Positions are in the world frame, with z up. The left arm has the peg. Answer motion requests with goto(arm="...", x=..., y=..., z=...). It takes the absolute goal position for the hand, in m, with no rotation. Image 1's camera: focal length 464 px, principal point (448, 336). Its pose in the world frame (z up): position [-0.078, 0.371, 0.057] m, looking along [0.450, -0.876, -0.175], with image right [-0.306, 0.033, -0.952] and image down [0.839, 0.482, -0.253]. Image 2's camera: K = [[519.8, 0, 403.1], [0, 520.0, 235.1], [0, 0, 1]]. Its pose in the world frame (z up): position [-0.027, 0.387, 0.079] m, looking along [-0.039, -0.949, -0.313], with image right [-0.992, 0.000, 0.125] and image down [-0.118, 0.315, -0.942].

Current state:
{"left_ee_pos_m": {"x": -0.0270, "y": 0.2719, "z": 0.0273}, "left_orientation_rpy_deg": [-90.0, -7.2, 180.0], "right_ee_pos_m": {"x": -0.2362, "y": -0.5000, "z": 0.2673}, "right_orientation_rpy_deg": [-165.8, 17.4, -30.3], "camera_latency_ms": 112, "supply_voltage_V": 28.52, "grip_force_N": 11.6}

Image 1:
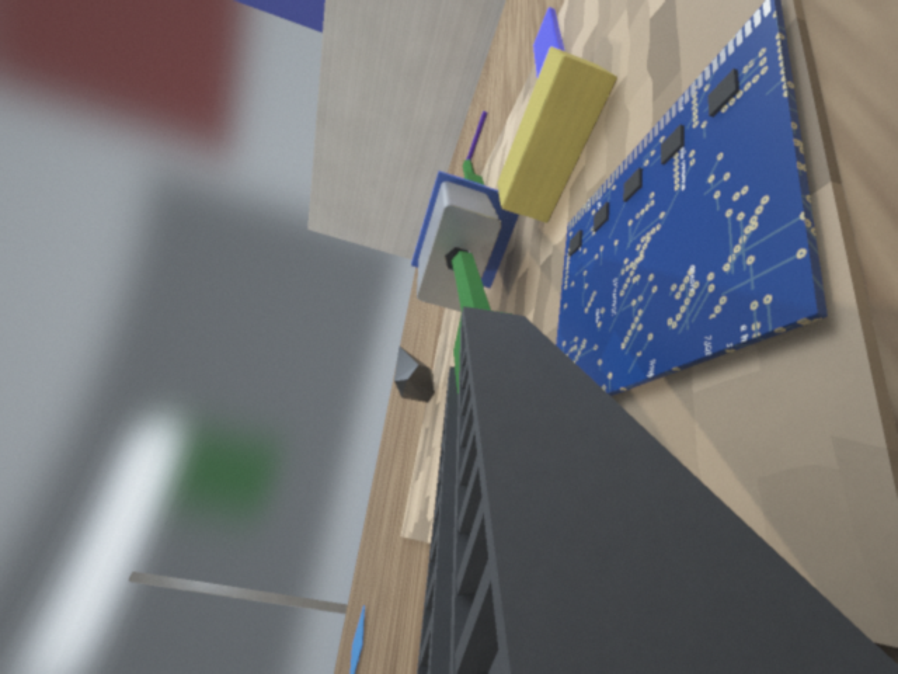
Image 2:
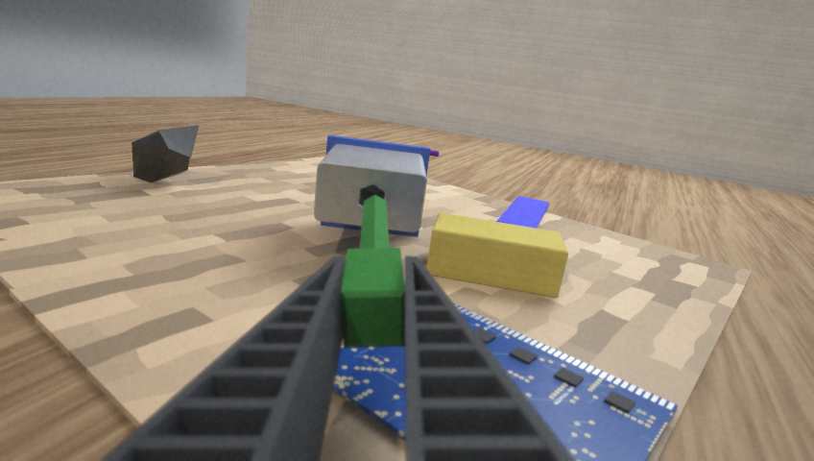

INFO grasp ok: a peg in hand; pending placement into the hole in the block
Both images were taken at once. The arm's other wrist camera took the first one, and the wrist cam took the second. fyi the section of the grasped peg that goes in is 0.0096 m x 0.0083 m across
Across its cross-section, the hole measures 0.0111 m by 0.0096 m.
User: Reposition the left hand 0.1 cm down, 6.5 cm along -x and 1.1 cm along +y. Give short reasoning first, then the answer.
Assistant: Now at {"x": -0.0270, "y": 0.2719, "z": 0.0273}
Move by {"x": -0.0650, "y": 0.0110, "z": -0.0010}
x: -0.0270 - 0.0650 = -0.0920
y: 0.2719 + 0.0110 = 0.2829
z: 0.0273 - 0.0010 = 0.0263
Answer: goto(arm="left", x=-0.0920, y=0.2829, z=0.0263)

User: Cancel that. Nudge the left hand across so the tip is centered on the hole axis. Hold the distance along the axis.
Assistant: goto(arm="left", x=-0.0252, y=0.2719, z=0.0288)

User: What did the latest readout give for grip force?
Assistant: 11.6 N
